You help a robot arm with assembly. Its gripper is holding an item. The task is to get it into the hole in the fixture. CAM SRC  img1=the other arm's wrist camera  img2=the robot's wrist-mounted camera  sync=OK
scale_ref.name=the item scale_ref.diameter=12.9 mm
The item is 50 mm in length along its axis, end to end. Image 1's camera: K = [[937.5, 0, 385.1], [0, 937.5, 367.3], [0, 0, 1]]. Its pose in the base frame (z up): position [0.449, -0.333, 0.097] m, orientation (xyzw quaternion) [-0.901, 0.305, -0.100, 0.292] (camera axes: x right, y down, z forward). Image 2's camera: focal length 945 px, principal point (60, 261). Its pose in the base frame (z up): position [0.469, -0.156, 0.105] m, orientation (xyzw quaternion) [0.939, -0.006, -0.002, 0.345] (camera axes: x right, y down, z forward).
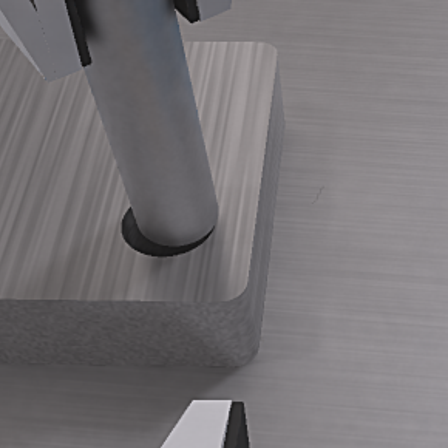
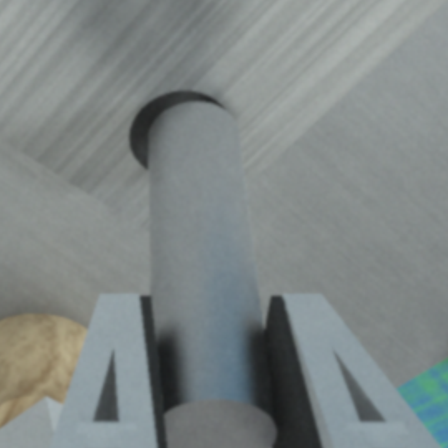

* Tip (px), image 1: (177, 213)
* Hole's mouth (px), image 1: (168, 222)
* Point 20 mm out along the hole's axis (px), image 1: (142, 119)
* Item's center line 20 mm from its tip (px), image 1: (151, 120)
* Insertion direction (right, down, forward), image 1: [0.00, 0.59, 0.81]
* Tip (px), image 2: (193, 138)
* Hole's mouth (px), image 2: (180, 135)
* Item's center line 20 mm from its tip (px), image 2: (200, 237)
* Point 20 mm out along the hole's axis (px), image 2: (195, 222)
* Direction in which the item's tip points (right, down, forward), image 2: [0.06, -0.72, 0.70]
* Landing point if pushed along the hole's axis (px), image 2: (193, 135)
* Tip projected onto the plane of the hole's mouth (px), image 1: (178, 217)

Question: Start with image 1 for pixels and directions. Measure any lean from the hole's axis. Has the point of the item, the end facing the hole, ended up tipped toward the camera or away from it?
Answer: Away from it

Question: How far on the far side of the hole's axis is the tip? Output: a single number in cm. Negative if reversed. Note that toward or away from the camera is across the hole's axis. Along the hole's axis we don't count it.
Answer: 0.06

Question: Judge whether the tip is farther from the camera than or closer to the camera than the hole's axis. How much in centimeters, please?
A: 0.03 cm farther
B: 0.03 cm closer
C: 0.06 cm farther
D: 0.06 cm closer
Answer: C

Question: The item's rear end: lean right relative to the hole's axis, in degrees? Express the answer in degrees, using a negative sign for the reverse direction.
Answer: -1

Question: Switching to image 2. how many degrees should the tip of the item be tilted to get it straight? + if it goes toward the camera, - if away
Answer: -4°
